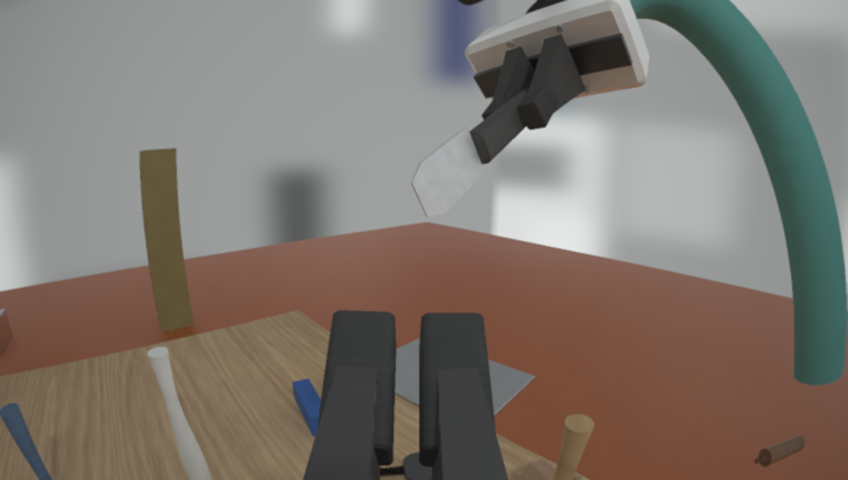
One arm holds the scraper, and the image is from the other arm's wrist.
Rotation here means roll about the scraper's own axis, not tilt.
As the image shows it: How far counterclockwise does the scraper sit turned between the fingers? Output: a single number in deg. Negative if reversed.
-3
